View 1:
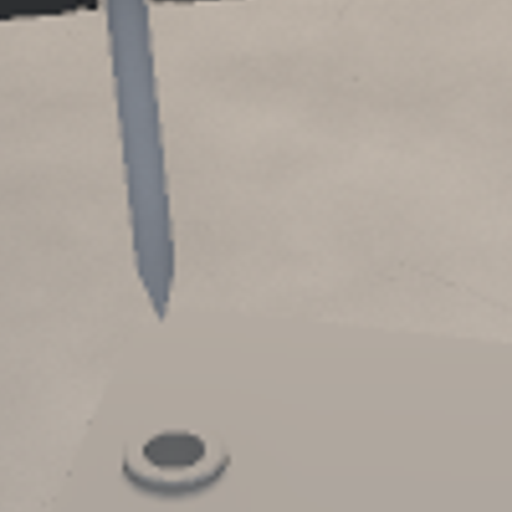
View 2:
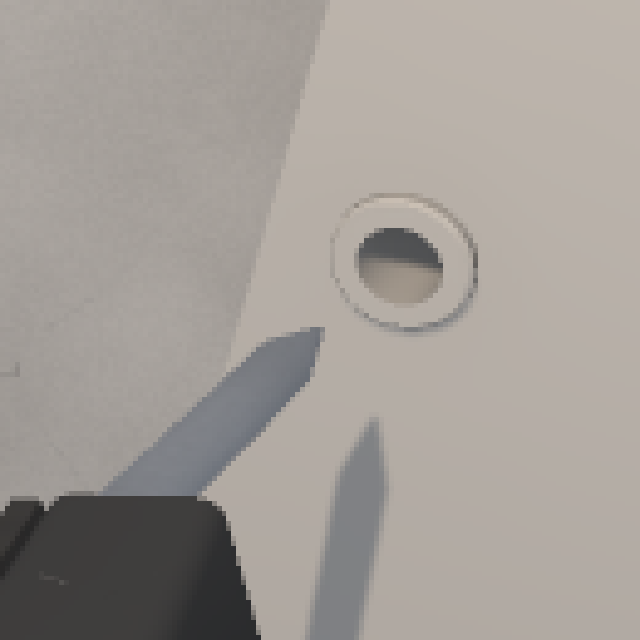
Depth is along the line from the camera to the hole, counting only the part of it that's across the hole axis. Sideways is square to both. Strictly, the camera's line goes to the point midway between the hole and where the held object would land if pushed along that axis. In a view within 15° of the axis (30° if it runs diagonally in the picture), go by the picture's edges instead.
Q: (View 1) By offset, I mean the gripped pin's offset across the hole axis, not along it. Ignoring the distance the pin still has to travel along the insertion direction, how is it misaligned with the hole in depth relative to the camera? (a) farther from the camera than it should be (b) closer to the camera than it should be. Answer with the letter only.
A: a
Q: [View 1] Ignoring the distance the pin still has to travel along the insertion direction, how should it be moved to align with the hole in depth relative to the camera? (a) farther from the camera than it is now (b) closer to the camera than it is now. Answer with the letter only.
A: b
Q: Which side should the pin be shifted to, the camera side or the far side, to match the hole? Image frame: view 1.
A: The camera side, 2.9 mm.
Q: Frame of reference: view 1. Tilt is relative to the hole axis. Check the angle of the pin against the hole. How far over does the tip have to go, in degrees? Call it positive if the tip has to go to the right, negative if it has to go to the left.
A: -3°
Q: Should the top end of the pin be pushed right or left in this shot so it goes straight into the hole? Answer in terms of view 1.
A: Right.
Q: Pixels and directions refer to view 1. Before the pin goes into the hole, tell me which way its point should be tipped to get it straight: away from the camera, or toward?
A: Away
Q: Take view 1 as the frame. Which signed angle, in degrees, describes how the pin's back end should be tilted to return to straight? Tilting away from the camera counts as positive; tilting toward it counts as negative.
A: -5°
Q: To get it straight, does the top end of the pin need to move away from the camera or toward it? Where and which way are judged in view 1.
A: Toward
